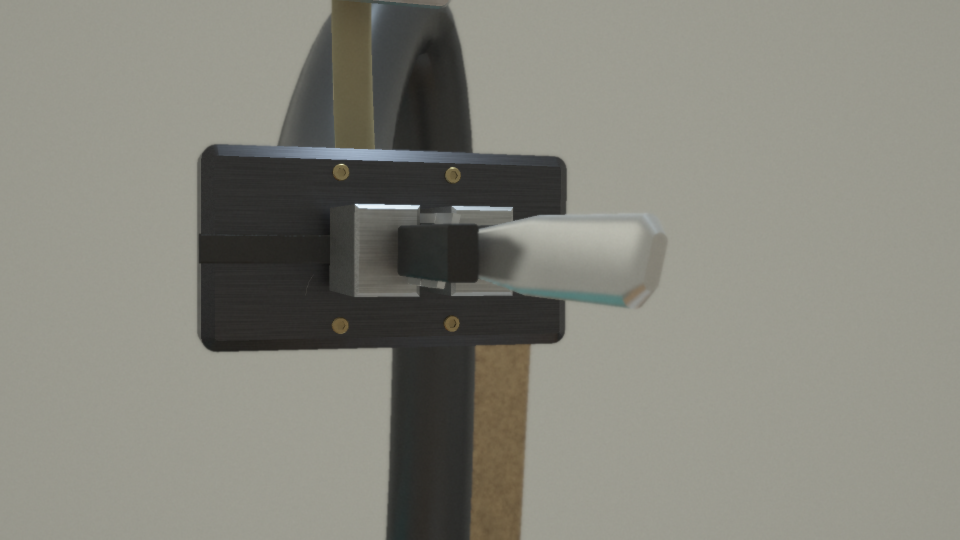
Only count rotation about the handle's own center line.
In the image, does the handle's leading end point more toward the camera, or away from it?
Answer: Toward

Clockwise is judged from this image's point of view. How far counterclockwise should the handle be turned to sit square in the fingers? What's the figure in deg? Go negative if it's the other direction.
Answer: +13
